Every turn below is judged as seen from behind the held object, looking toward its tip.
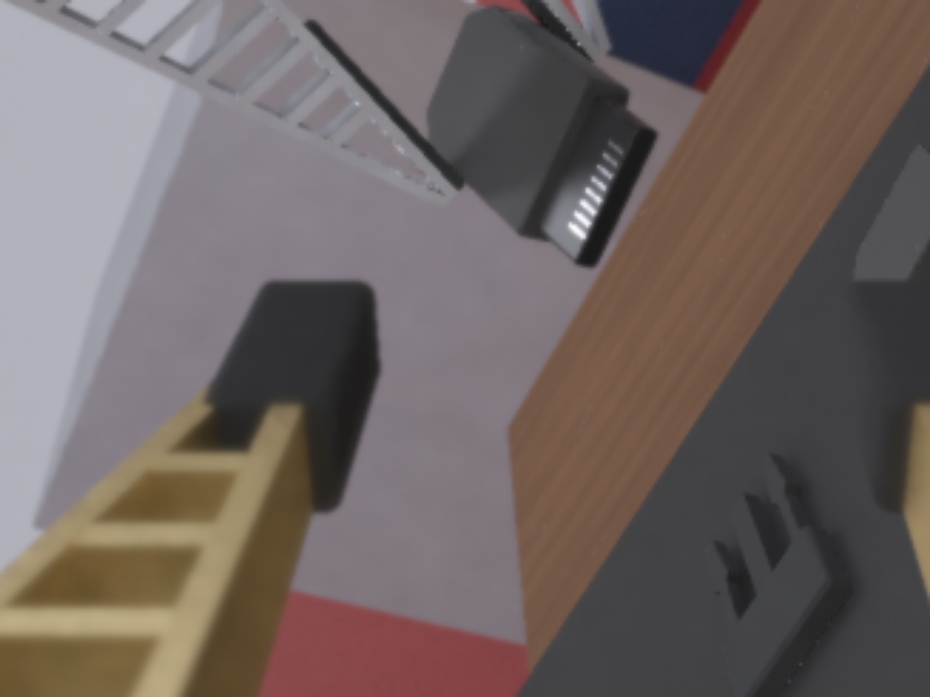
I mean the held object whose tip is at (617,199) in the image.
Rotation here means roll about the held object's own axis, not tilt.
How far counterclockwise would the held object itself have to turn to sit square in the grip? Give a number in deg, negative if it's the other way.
29

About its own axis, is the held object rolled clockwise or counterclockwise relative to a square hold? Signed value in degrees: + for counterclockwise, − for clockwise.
-29
